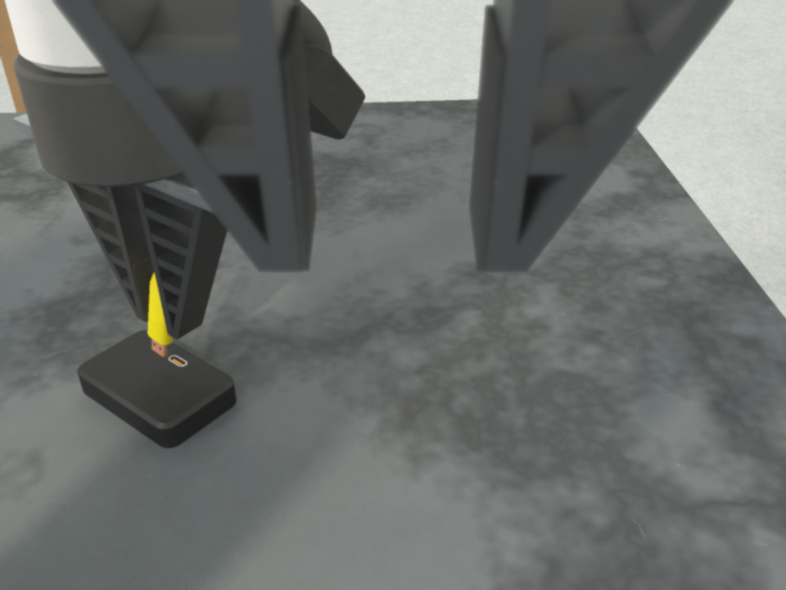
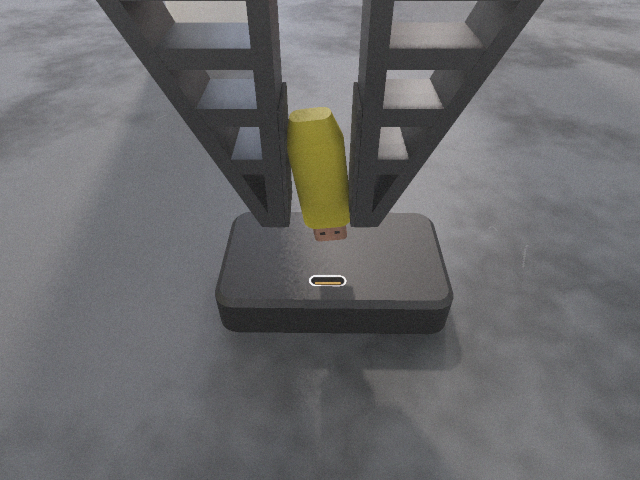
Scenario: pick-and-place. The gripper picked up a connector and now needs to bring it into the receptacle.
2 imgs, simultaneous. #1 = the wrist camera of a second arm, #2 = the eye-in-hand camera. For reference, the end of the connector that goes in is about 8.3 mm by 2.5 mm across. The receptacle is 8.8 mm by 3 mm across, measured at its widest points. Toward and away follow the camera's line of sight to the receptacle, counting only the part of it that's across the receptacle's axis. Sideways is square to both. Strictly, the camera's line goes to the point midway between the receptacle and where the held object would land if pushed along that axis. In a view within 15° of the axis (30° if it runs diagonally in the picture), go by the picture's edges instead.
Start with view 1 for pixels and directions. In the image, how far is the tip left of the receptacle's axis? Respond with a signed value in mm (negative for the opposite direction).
6
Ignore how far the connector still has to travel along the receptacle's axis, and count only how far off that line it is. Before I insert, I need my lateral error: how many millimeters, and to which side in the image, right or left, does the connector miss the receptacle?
6 mm, left
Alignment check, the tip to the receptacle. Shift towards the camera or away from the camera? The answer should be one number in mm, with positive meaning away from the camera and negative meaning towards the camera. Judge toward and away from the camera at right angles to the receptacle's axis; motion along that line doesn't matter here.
3
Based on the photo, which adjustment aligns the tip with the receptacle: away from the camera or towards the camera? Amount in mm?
3 mm away
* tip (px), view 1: (159, 352)
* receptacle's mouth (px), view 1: (177, 360)
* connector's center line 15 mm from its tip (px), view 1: (161, 321)
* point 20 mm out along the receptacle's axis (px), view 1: (169, 322)
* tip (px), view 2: (331, 237)
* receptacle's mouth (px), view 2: (327, 280)
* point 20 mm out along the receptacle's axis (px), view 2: (328, 220)
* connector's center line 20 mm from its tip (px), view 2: (321, 181)
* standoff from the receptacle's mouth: 9 mm
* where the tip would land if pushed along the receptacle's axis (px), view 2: (330, 261)
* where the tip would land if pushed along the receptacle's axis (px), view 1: (163, 368)
